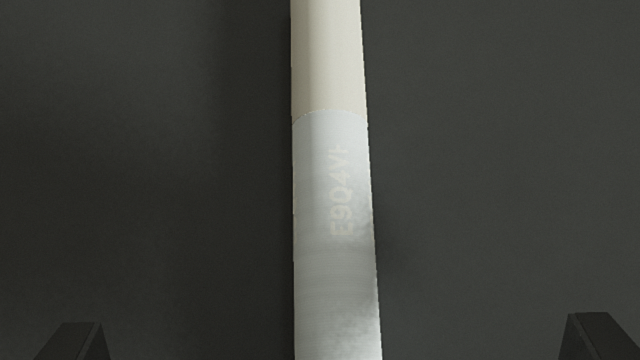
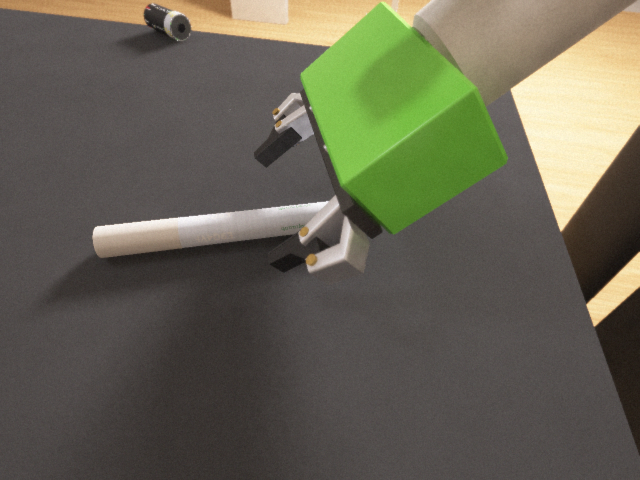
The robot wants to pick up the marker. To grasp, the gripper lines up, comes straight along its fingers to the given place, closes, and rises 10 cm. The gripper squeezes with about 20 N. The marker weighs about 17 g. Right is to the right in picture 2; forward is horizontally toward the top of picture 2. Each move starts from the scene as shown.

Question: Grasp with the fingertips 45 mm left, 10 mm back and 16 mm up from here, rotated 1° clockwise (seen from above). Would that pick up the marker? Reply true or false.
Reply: false

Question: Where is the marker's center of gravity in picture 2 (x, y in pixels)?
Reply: [238, 226]

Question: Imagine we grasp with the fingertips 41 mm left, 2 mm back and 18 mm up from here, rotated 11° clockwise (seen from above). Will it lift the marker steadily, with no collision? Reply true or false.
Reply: false

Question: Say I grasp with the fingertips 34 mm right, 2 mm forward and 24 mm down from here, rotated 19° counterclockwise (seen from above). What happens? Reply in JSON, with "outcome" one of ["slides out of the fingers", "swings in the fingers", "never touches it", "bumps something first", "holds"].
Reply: {"outcome": "bumps something first"}

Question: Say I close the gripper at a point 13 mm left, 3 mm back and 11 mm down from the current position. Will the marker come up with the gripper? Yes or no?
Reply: Yes
